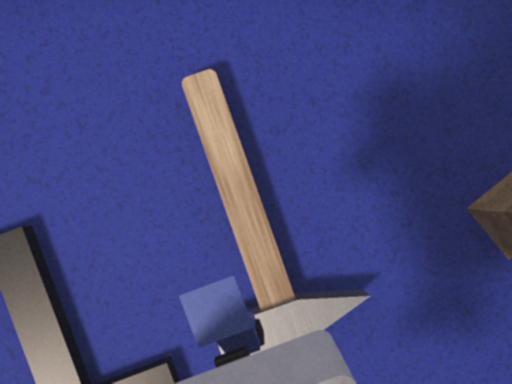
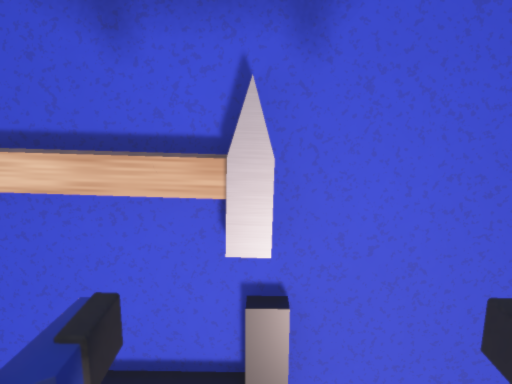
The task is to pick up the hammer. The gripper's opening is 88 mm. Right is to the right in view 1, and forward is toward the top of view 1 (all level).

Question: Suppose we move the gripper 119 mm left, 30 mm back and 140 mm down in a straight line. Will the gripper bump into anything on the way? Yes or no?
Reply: Yes
